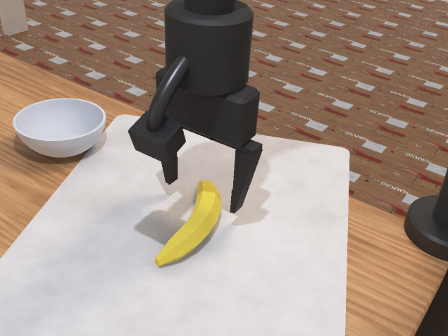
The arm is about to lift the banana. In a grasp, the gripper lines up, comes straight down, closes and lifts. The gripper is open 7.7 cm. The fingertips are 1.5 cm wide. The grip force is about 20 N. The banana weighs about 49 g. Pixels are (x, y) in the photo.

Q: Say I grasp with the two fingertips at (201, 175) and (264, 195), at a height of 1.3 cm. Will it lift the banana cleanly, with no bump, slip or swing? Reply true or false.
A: false
